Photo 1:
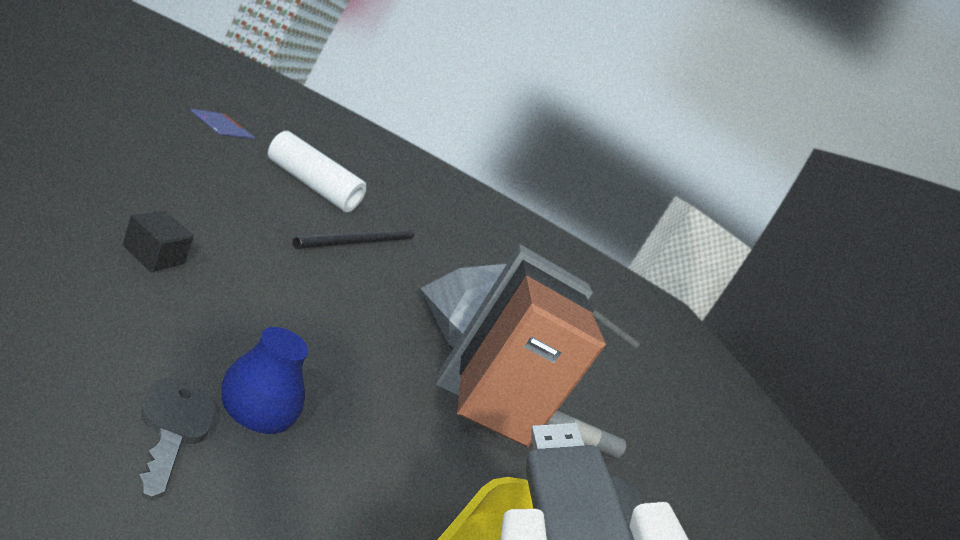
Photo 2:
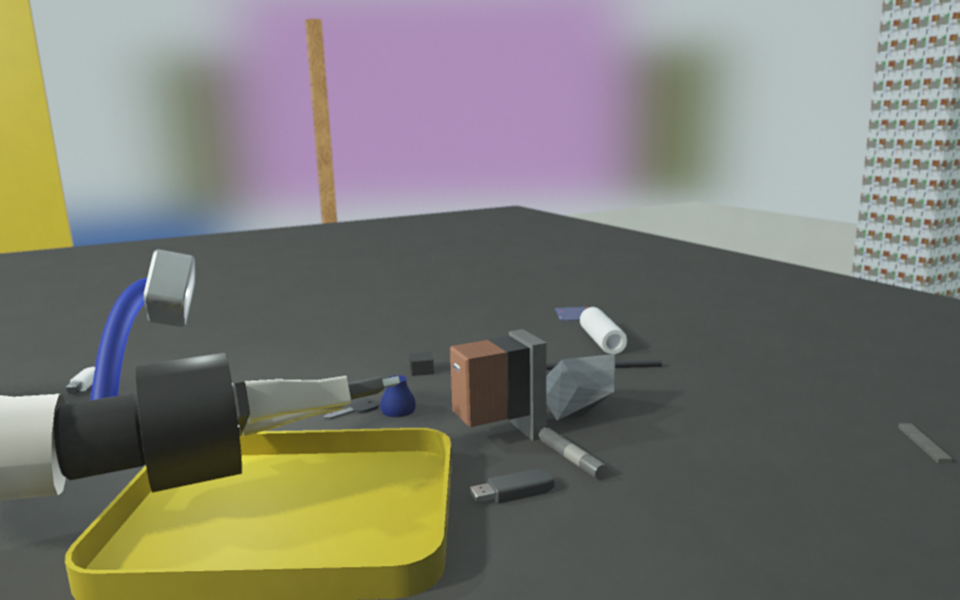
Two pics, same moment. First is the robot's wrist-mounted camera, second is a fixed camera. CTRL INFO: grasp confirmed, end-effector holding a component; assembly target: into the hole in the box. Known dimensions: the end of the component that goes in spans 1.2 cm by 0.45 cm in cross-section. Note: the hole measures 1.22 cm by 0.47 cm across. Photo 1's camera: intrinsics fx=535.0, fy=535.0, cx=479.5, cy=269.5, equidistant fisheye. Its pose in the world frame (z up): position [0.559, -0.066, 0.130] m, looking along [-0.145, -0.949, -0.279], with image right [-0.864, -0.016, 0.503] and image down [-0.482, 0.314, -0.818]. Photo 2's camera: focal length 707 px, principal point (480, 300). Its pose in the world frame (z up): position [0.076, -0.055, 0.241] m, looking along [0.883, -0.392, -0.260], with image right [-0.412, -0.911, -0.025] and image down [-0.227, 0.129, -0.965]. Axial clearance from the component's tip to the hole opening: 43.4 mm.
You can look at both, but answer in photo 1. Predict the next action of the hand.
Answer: Swing the component's rear end 4° left and 4° toward the camera, pivoting on its tip. Twist it 30° clockwise, as seen from its rear end. Shift the component 1 mm right and 2 mm toward the camera. Then guide it straight in.
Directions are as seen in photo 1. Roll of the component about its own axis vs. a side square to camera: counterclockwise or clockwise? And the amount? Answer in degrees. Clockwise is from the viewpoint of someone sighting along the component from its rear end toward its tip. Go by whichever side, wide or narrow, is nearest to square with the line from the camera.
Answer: Clockwise, 17°
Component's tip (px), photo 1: (553, 430)
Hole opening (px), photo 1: (542, 349)
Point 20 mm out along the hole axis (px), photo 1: (548, 379)
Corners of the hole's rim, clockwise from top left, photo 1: (531, 336), (561, 352), (554, 363), (523, 347)
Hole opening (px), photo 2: (456, 367)
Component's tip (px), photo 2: (396, 381)
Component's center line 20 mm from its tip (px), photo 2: (368, 387)
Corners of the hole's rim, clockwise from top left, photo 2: (452, 361), (459, 366), (459, 373), (453, 367)
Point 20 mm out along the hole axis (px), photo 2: (429, 372)
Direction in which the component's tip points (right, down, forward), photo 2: [0.87, -0.15, 0.47]
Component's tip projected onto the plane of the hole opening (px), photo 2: (456, 370)
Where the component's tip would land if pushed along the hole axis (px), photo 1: (540, 355)
